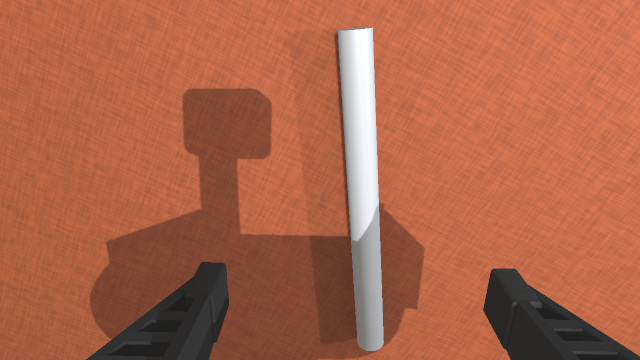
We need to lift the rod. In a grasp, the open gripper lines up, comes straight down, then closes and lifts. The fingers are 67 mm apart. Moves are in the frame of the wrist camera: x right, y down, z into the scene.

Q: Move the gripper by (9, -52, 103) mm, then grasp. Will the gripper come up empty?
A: Yes.

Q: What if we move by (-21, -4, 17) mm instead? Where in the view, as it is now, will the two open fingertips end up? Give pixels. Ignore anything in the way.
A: (168, 256) and (392, 261)

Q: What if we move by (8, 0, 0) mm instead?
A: (260, 284) and (519, 289)

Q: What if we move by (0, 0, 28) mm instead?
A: (246, 262) and (452, 267)

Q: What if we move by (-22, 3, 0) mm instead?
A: (144, 297) and (403, 302)

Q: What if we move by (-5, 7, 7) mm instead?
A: (217, 303) and (459, 308)

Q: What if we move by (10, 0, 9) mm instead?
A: (270, 275) and (508, 281)

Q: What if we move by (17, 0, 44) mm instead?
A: (300, 254) and (484, 258)
